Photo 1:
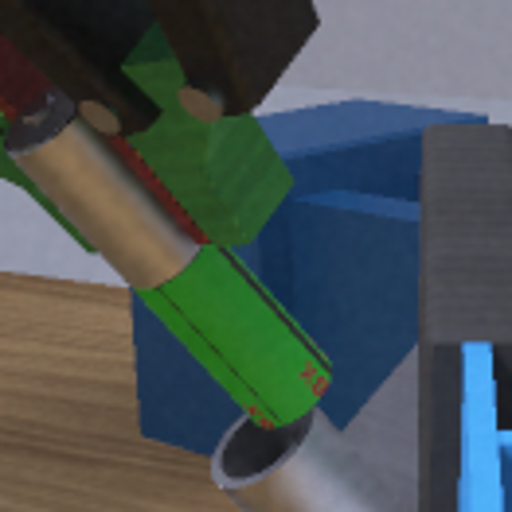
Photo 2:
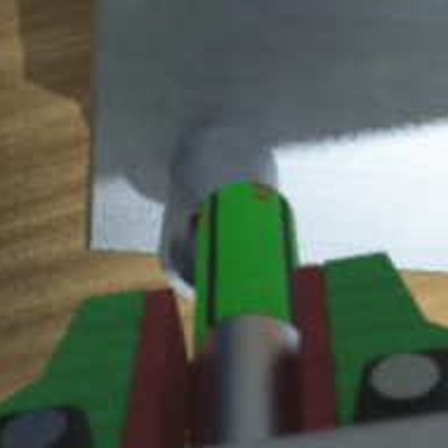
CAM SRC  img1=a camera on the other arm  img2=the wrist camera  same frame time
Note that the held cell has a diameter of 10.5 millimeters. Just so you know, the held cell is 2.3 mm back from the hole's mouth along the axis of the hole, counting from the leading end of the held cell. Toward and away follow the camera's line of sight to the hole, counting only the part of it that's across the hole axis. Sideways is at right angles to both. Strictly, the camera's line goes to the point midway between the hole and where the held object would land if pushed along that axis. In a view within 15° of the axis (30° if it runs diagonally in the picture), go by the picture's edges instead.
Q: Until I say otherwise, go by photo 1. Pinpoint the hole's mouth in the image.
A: [262, 439]
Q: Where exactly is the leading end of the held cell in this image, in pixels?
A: [294, 393]
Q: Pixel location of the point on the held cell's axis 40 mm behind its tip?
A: [67, 142]
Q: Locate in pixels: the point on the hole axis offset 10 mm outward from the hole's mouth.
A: [208, 380]
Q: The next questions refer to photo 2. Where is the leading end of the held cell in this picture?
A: [246, 221]
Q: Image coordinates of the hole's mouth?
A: [219, 252]
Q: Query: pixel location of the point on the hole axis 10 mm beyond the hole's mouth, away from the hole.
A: [217, 306]
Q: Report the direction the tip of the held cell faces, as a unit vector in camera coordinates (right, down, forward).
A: [-0.03, -0.30, 0.95]
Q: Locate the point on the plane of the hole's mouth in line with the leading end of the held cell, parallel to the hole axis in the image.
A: [246, 210]
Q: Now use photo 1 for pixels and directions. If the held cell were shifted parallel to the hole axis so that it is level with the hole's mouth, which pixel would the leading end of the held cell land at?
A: [306, 407]
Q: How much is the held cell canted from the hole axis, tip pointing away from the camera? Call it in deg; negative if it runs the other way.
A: 1
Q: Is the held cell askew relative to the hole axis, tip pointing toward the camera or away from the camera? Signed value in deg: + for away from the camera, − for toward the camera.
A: 1
